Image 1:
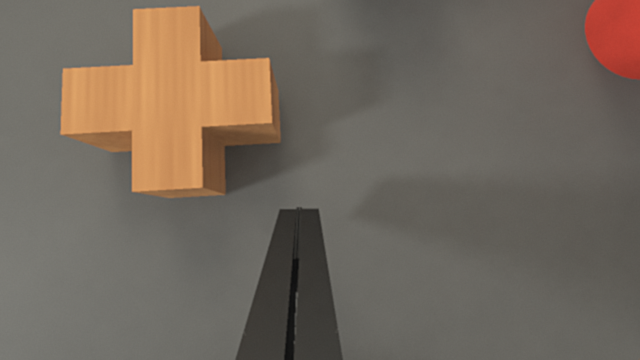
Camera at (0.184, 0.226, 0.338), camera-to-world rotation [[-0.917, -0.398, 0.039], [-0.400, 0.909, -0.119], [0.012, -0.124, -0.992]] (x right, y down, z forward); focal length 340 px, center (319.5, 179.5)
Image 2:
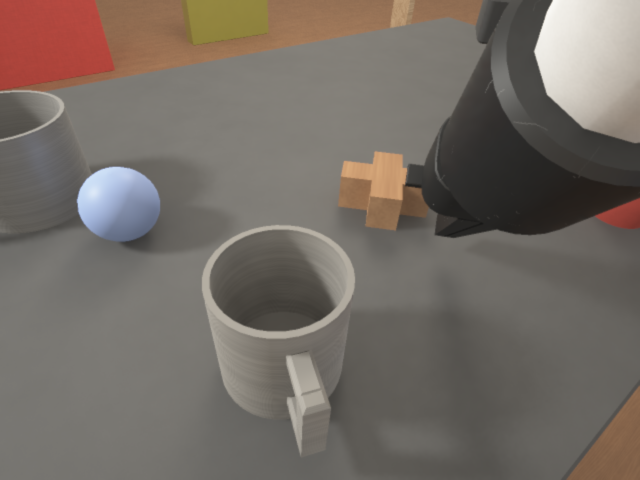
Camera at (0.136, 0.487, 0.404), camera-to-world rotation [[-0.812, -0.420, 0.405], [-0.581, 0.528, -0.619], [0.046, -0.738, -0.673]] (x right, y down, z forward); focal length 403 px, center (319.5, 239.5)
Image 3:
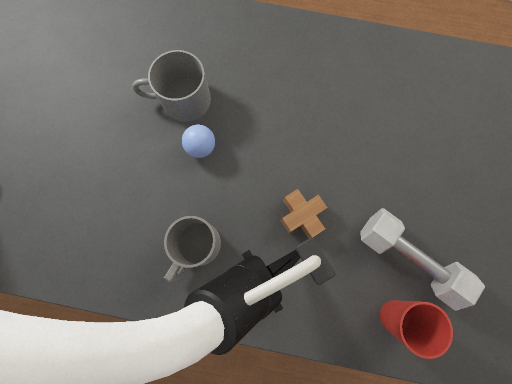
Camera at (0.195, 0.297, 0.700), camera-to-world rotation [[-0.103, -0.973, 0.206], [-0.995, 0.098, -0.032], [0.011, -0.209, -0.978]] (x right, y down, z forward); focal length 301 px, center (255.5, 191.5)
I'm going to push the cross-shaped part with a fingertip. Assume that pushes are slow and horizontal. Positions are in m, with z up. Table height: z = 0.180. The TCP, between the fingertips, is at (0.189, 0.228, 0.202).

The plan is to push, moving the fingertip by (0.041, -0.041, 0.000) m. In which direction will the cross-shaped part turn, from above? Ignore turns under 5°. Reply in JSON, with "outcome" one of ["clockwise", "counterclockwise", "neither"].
{"outcome": "counterclockwise"}
